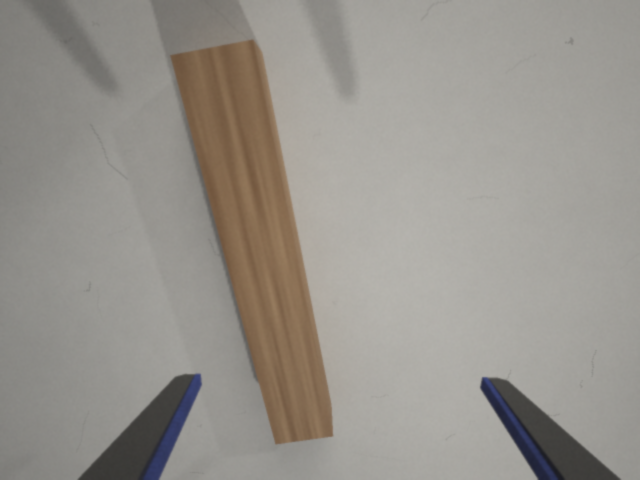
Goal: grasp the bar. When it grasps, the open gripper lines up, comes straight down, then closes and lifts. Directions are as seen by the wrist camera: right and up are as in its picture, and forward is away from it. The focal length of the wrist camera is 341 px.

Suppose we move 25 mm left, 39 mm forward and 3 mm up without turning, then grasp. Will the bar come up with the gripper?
No
